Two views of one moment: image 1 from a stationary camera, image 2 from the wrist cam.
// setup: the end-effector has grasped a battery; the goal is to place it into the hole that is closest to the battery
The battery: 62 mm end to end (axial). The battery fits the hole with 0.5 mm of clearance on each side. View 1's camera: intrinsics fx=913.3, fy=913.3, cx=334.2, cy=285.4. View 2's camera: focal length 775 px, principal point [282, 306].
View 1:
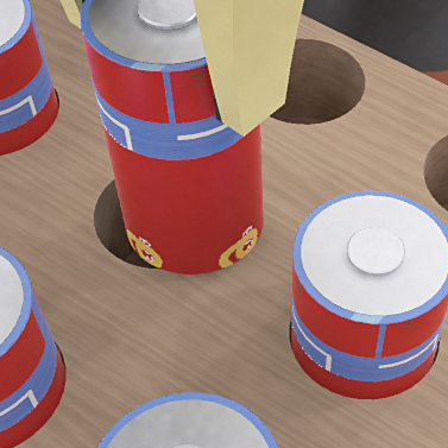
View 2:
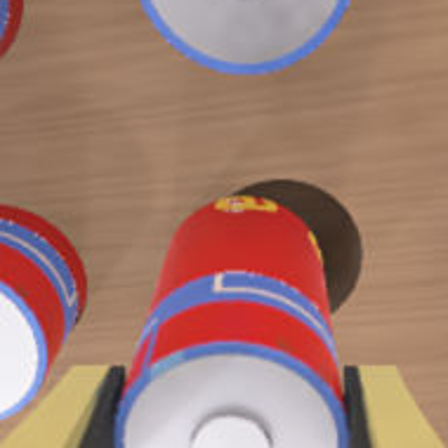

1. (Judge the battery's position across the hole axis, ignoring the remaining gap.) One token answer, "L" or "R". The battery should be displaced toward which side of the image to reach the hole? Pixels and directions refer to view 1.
L

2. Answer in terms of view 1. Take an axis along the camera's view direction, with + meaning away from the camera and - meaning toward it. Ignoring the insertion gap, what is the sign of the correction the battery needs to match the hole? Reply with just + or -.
+

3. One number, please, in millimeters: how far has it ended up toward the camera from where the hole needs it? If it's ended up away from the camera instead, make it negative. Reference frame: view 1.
+4.5 mm
